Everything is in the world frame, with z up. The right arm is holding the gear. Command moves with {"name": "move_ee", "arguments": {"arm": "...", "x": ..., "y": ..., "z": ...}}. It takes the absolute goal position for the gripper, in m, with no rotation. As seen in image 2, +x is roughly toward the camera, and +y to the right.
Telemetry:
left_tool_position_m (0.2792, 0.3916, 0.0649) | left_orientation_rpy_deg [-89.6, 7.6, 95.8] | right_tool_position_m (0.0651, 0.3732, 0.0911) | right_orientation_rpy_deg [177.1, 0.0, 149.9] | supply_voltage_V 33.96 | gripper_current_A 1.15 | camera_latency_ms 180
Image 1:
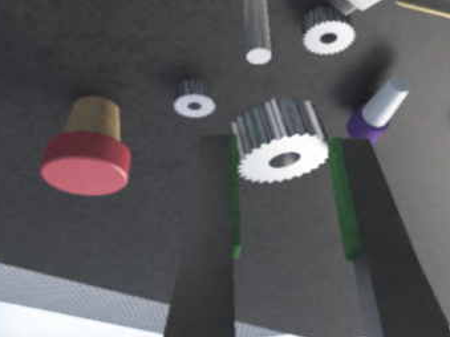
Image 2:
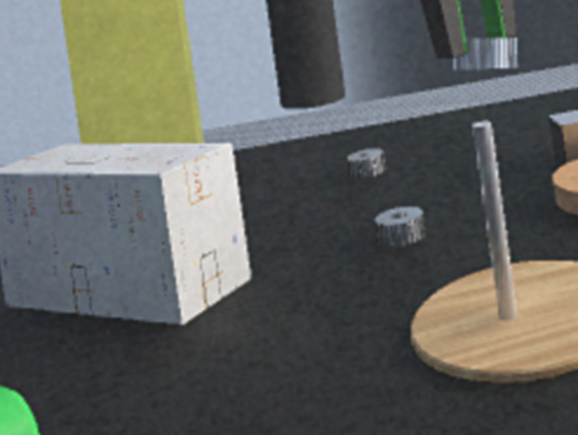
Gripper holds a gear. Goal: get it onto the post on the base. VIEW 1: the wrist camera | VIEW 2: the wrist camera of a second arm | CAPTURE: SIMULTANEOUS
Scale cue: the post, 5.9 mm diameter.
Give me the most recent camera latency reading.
180 ms
